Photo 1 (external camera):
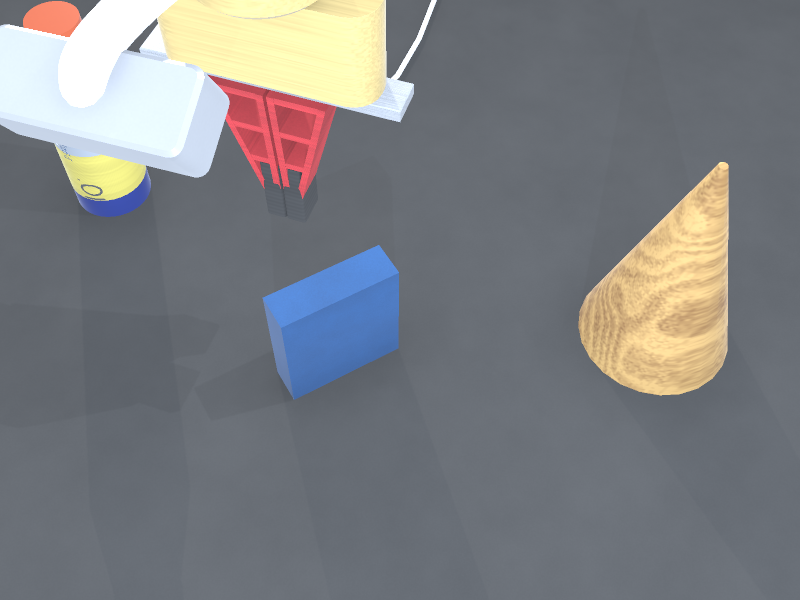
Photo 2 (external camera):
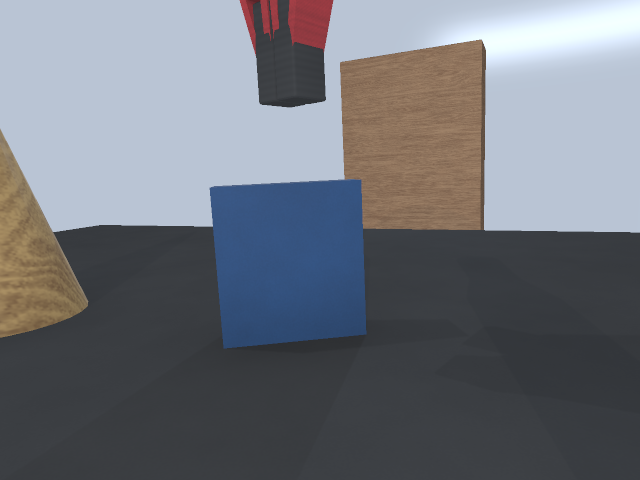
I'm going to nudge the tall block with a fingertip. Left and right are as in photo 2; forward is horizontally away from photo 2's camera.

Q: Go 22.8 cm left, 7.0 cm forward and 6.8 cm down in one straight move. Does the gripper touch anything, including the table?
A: Yes.
